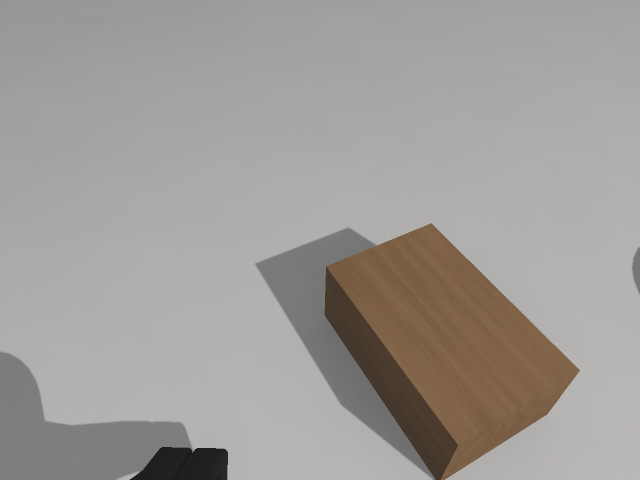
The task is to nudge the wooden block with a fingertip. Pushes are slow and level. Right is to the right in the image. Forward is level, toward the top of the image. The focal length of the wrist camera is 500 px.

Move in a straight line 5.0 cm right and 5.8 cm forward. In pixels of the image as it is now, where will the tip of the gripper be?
[367, 293]

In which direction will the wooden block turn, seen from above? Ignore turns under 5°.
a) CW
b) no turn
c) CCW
a
